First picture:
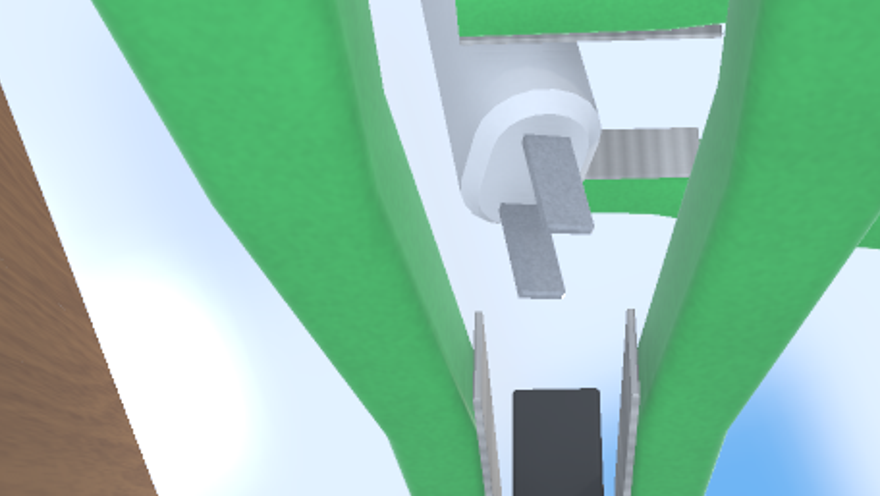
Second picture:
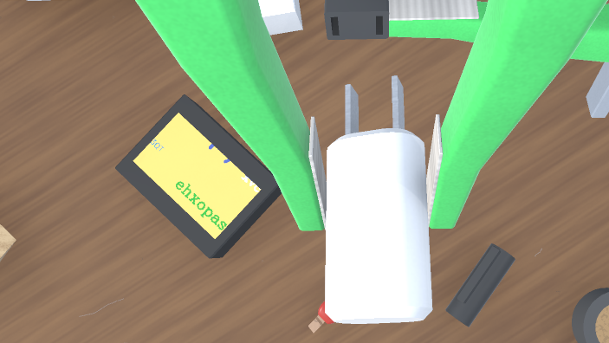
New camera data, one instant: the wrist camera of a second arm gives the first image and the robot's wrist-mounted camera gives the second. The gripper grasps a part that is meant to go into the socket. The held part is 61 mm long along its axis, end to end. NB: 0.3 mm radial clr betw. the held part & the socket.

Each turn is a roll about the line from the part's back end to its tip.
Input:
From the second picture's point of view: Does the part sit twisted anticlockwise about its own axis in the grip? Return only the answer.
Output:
yes
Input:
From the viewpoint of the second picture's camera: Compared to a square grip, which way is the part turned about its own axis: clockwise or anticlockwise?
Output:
anticlockwise
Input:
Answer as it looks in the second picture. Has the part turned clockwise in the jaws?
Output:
no
